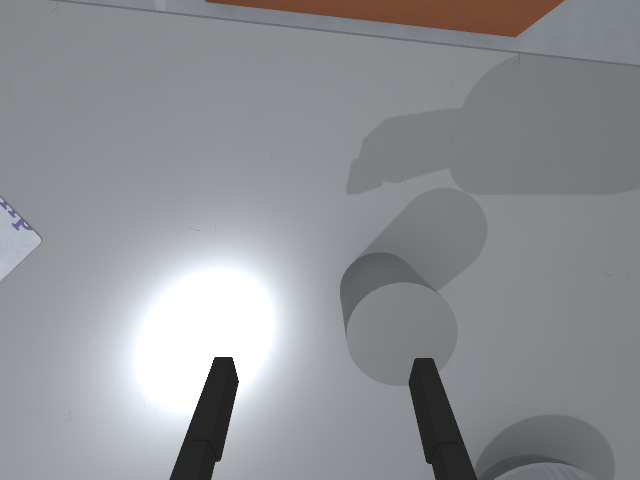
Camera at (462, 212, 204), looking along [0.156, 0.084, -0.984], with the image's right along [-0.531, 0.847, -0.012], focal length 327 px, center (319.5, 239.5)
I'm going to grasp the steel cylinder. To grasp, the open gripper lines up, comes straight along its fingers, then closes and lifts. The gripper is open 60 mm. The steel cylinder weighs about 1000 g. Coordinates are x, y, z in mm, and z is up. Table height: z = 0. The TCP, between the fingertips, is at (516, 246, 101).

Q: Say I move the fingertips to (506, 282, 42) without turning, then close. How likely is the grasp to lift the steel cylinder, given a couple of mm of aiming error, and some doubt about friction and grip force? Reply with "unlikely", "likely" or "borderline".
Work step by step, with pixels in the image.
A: Open fingertips: (335, 325) and (449, 326)
Their height above the table: 42 mm
Way in: clear.
The fingers overlap it by 26 mm from their tips.
Width at the pads: 50 mm
Once gripped, the pads press on it head-on.
Weight: about 1000 g
Center of mass: (388, 309)
The pads can hold that.
Answer: likely
